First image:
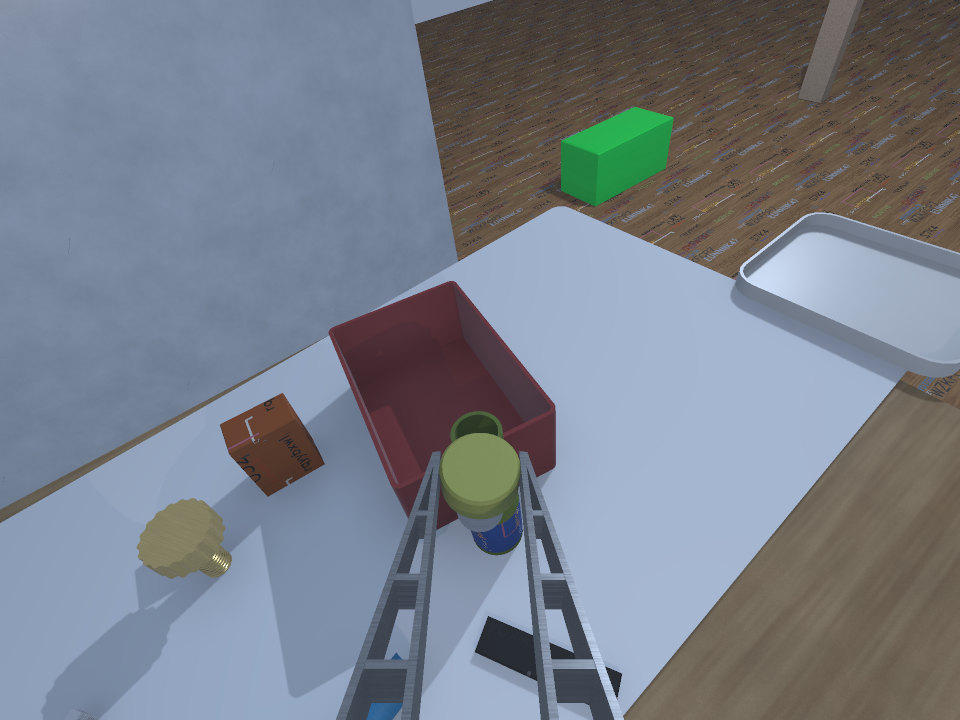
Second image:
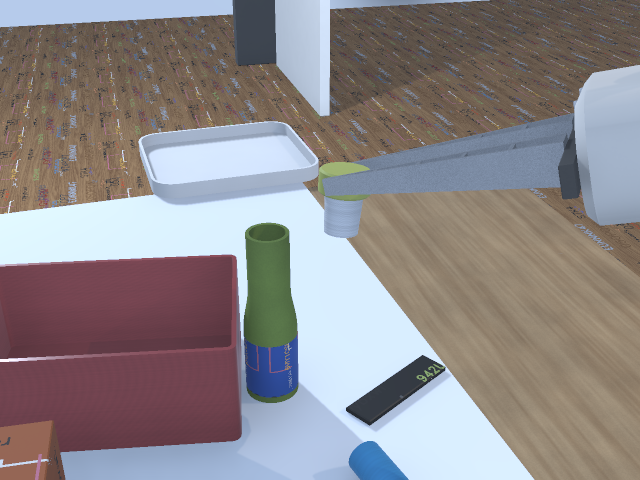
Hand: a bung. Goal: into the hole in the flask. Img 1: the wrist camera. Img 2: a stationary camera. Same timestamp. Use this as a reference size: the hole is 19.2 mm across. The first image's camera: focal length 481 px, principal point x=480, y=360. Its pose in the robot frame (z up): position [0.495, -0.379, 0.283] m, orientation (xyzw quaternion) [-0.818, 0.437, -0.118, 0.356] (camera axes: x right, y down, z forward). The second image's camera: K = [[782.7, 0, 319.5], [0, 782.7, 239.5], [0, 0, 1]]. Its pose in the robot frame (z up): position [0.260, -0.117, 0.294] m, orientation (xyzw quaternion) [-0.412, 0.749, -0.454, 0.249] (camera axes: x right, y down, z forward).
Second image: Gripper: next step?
Swing the bung's back end 4 degrees left and 6 degrees closer to the camera, pivoting on its tip. Shift the bung 37.6 mm left and 12.9 mm farther from the camera. Then slide it straight in.
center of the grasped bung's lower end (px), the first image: x=480, y=509
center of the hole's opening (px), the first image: x=476, y=432
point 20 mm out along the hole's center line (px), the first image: x=470, y=404
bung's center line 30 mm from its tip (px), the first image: x=480, y=469
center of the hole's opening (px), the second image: x=267, y=232
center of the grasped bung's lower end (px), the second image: x=340, y=231
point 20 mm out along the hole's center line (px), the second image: x=266, y=197
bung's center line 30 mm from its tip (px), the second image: x=346, y=174
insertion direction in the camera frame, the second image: [0.00, 0.89, 0.46]
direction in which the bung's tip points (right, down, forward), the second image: [-0.07, 0.93, 0.37]
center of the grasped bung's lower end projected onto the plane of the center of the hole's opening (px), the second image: x=340, y=243
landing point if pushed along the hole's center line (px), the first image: x=482, y=517

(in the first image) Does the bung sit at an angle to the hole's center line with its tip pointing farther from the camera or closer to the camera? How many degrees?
farther, 3 degrees
